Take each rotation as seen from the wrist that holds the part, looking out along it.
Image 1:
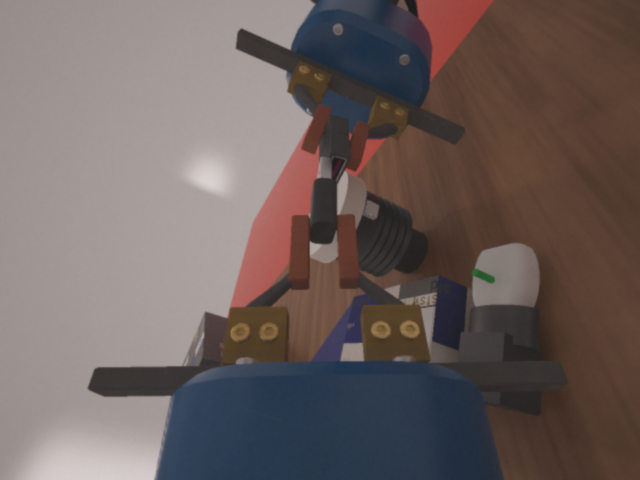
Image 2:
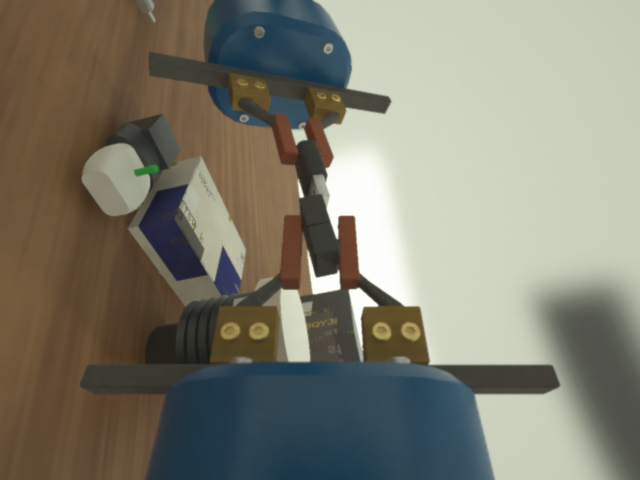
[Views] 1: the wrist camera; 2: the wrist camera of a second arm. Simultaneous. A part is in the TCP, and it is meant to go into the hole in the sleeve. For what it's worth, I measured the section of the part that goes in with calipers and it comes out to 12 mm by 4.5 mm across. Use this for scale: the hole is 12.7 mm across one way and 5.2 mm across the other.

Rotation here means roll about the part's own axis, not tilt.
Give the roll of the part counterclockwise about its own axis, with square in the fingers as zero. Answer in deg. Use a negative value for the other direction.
-8
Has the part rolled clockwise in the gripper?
Yes
